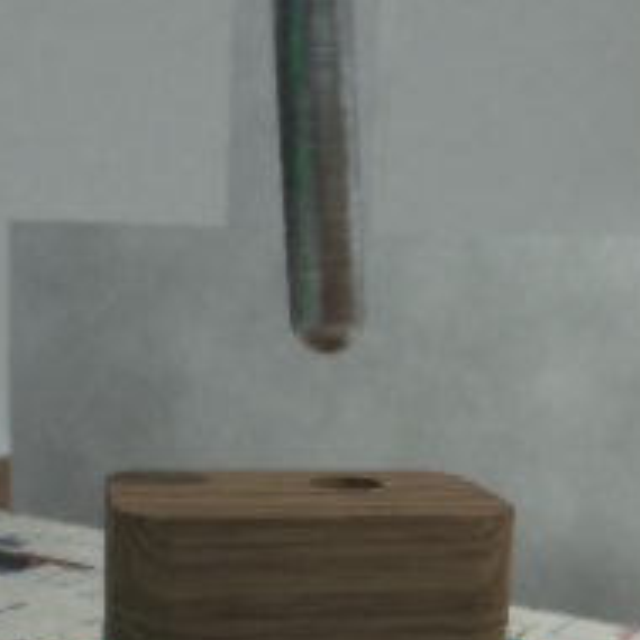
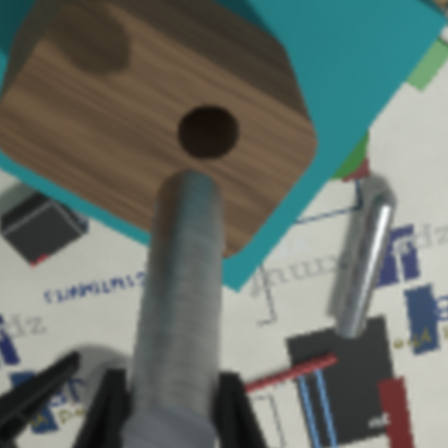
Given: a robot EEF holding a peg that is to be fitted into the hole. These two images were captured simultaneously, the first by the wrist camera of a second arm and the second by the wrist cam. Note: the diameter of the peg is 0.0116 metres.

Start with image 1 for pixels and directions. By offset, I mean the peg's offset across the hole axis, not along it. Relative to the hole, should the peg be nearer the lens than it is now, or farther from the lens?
Farther
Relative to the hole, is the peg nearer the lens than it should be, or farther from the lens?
Nearer
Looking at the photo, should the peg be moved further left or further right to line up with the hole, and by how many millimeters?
Further right, 3 mm
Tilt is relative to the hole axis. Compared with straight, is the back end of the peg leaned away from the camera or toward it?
Toward the camera
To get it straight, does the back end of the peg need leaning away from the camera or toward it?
Away from the camera
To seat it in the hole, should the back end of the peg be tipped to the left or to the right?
right
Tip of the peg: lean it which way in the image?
Left
